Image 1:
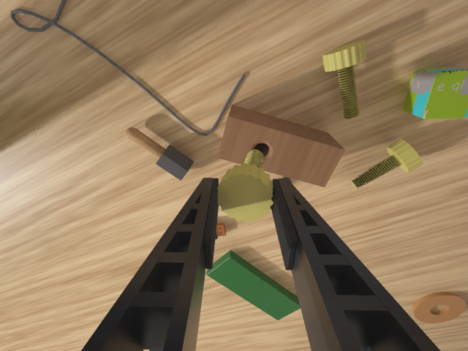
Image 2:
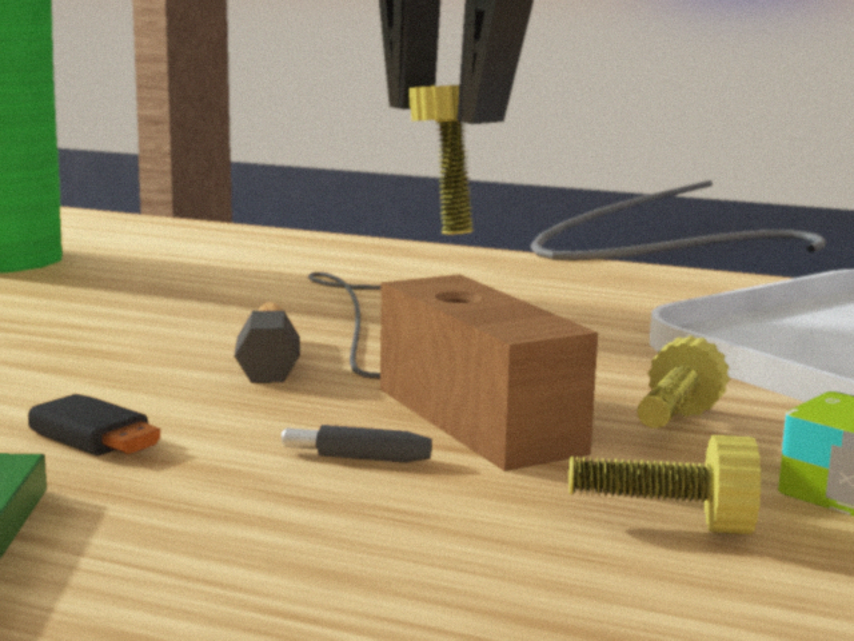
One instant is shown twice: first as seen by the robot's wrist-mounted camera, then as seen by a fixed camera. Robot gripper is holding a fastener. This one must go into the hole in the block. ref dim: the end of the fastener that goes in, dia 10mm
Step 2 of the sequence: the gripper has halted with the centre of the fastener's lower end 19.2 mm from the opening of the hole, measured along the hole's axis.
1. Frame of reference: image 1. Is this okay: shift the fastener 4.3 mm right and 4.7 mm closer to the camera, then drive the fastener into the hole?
Not yet. That move goes the wrong way. Tilt the fastener's tail end 7° right, pivoting on its leading end. Move the fastener 4.3 mm right and 4.7 mm farther from the camera. Then slide it straight in.
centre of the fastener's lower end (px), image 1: (255, 157)
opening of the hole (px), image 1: (261, 151)
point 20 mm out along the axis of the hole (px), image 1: (263, 164)
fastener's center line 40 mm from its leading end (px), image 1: (245, 193)
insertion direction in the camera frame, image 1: [0.07, -0.47, 0.88]
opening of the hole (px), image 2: (458, 297)
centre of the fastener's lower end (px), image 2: (457, 232)
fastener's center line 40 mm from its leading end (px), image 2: (449, 101)
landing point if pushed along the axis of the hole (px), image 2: (456, 292)
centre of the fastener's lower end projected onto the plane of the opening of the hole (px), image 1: (254, 145)
